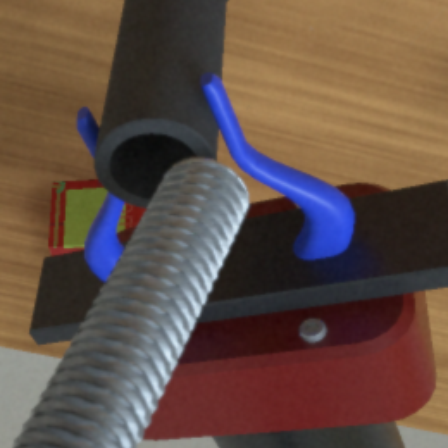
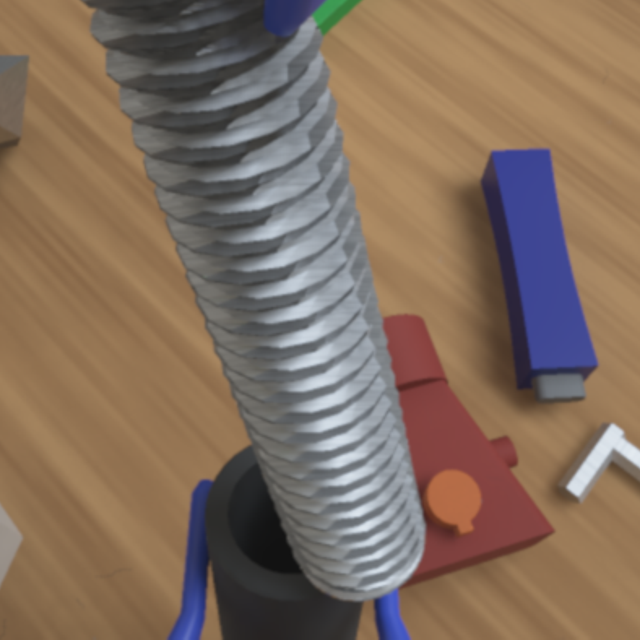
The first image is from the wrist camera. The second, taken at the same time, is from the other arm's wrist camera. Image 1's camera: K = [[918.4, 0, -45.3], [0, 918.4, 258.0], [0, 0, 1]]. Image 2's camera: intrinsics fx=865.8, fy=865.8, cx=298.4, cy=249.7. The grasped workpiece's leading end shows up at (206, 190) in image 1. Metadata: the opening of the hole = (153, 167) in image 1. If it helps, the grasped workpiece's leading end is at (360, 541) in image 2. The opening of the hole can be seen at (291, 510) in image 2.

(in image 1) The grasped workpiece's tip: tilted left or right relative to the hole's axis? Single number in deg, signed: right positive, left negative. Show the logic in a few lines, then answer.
Tip at (206, 190)
50 mm back along its center line: (101, 396)
If it were straight, that would be at (190, 426)
The difference has a component of 91.7 px left
At about 7.01 px/mm, that's 91.7 / 7.01 = 13.1 mm
Its back end leans asin(13.1 / 50) = 15° that way, so its tip points right
Final answer: +15
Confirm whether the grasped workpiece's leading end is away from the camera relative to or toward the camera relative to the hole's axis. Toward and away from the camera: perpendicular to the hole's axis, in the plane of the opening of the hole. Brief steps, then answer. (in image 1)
Image 1: tip at (206, 190), hole at (153, 167)
Image 2: tip at (360, 541), hole at (291, 510)
Let g be the gap along the axis, d the offset away from image 1's camera, and s the offset to the right in image 1
s ≈ 9.8 mm
In image 1 it looks 3.2 mm out along the axis: 0.67 g + 0.74 d - 0.03 s = 3.2
In image 2 it looks -3.4 mm out along the axis: 0.42 g - 0.84 d - 0.35 s = -3.4
Solving: g = 3.4 mm, d = 1.7 mm
Final answer: away
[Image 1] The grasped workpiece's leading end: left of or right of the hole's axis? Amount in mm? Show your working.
Tip at (206, 190), hole at (153, 167)
Gap along the axis ≈ 3.4 mm
Pushed straight in, it lands at (207, 178)
Its miss has a component of 54.8 px right
Scale that way ≈ 5.62 px/mm
Offset = 54.8 / 5.62 = 9.8 mm
Final answer: 9.8 mm right
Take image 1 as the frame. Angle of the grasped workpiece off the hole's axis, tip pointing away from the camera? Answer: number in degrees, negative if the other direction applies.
+3
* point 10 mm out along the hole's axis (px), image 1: (149, 205)
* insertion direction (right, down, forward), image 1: [0.22, -0.73, 0.64]
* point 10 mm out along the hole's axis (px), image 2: (292, 473)
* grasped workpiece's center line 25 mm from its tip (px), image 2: (321, 408)
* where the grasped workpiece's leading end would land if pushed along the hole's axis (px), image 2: (359, 553)
